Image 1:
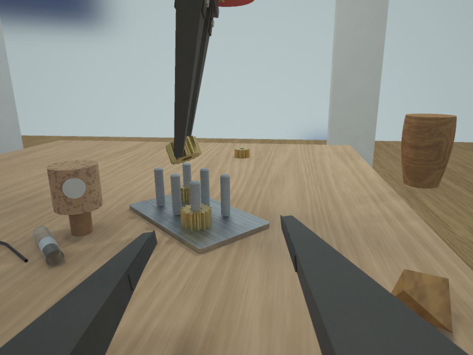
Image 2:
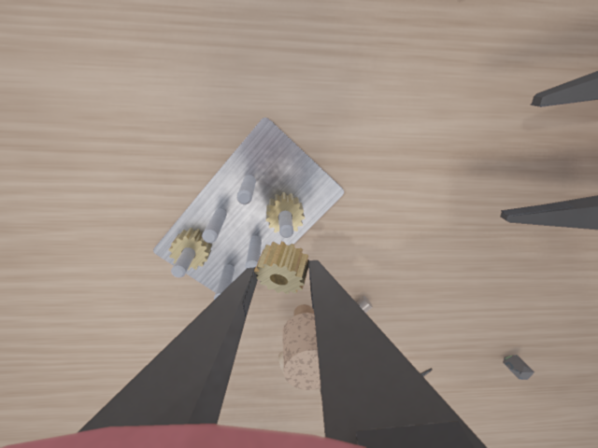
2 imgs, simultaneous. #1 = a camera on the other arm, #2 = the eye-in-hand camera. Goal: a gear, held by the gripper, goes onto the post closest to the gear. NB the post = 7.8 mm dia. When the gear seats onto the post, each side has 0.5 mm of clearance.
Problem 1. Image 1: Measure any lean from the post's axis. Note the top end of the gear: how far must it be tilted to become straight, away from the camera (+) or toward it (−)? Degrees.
-23.5°
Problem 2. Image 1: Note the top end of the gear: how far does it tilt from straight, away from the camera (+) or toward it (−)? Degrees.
23.5°
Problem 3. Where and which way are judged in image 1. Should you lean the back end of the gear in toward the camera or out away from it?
toward
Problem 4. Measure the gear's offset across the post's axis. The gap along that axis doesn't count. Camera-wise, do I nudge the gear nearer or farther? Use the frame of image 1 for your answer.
nearer
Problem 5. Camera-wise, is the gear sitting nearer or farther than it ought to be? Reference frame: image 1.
farther
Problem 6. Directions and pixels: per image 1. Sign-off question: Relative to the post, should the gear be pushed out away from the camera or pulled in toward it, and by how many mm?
In toward the camera, 2.4 mm
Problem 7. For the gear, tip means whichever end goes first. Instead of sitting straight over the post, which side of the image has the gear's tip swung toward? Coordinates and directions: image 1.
Right
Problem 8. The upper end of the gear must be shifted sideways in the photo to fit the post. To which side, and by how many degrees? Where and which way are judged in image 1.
Right, 17.1°
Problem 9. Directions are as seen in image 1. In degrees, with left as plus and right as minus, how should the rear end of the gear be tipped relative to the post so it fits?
-17.1°
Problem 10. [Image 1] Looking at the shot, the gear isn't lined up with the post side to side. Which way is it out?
Left
